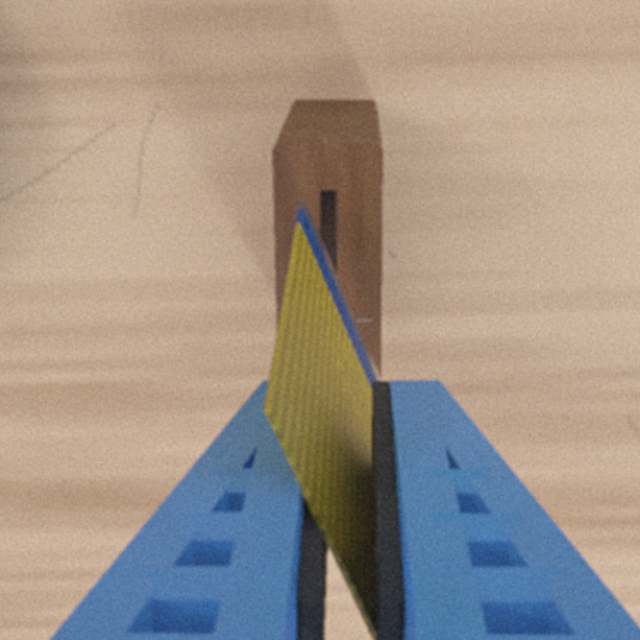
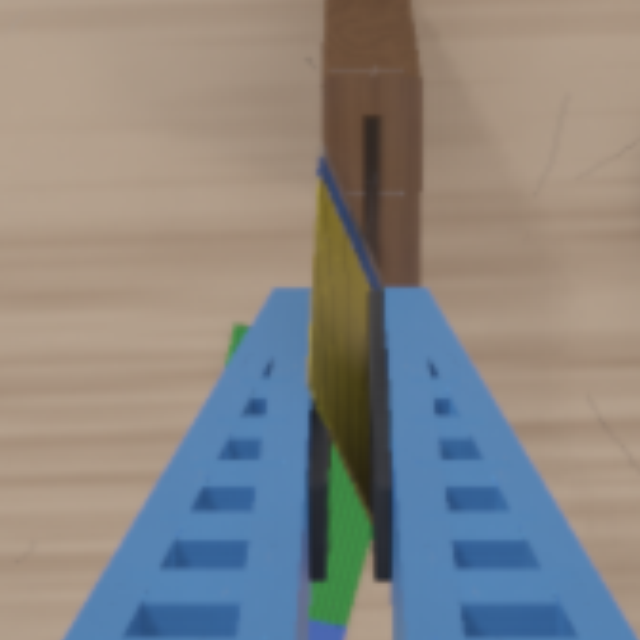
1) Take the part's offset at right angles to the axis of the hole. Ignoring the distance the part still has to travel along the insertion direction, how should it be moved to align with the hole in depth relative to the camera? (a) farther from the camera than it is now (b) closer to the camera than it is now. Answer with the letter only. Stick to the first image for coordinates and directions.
a
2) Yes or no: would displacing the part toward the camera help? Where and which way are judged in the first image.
No
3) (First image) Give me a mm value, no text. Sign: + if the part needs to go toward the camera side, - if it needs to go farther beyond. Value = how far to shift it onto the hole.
-1.2
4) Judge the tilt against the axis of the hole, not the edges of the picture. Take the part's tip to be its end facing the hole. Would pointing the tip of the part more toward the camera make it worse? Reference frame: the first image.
Yes
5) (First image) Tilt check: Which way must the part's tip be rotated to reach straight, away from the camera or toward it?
The tip must be rotated 2° away from the camera.
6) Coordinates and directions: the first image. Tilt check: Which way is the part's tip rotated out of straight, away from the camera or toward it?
The tip is rotated 2° toward the camera.
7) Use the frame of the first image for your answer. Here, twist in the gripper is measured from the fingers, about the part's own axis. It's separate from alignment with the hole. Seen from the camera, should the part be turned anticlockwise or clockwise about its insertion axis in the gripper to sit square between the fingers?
Clockwise
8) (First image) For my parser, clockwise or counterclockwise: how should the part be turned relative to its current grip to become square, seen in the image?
clockwise
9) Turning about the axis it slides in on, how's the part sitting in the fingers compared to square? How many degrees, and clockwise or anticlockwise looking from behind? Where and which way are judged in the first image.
22 degrees anticlockwise
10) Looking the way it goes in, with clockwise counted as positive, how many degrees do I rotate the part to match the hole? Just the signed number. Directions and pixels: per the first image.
+22
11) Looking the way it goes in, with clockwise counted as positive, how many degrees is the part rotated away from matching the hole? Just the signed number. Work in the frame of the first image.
-22
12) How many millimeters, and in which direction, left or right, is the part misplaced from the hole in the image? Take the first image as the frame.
1.6 mm, right
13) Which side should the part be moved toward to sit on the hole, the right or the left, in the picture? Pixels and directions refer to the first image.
left
